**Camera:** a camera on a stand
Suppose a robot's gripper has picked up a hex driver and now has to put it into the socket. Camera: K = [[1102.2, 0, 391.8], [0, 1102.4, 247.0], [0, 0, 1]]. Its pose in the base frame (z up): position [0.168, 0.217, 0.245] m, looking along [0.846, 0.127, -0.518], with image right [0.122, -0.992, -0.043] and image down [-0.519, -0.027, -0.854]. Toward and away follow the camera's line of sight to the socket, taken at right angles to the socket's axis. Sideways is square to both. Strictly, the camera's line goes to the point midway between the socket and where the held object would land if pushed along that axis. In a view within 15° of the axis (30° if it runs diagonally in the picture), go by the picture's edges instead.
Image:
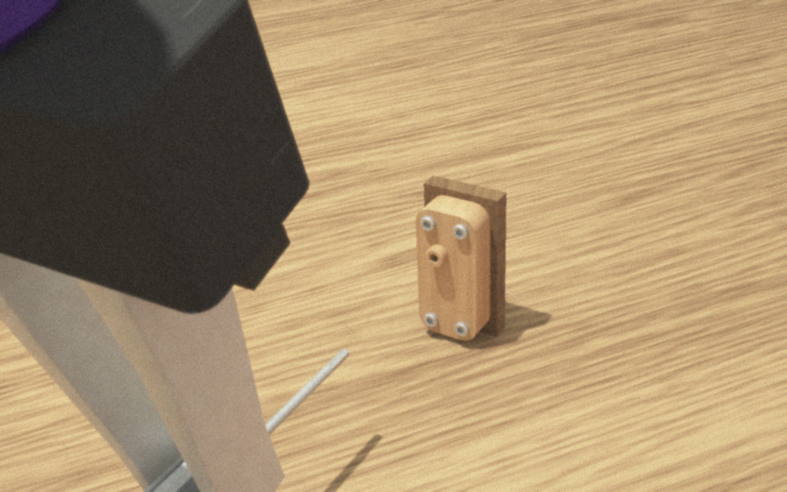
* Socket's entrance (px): [433, 258]
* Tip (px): [345, 352]
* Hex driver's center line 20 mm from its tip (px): [310, 387]
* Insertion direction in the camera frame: [0.51, -0.46, 0.72]
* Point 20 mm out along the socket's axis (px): [405, 286]
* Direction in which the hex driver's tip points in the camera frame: [0.51, -0.46, 0.72]
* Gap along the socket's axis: 59 mm
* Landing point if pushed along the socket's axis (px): [435, 264]
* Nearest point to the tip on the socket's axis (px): [344, 346]
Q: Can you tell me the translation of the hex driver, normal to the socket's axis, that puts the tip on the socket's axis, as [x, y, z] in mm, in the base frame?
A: [0.2, 0.5, 2.2]
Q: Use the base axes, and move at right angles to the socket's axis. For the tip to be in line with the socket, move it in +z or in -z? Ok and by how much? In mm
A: +z, 2 mm
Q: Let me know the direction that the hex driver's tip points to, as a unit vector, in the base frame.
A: [0.92, -0.40, 0.00]
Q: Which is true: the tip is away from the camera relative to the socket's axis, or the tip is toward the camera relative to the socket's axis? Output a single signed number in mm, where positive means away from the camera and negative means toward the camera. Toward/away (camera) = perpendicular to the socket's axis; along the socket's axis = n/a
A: 1
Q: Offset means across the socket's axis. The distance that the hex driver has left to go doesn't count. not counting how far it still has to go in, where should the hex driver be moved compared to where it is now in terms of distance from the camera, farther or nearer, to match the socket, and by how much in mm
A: nearer, 1 mm
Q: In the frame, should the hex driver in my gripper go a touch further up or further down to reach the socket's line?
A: up
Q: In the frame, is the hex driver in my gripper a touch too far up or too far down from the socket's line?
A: down
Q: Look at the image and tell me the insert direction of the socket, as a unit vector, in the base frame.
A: [0.92, -0.40, 0.00]
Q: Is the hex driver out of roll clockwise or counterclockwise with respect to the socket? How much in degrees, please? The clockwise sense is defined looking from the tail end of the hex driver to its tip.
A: Can't tell exactly from this view: probably between 18° clockwise and 17° counterclockwise. A closer look or another angle would help.
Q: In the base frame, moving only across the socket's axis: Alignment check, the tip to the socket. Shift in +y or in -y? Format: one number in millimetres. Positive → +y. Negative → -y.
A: 0
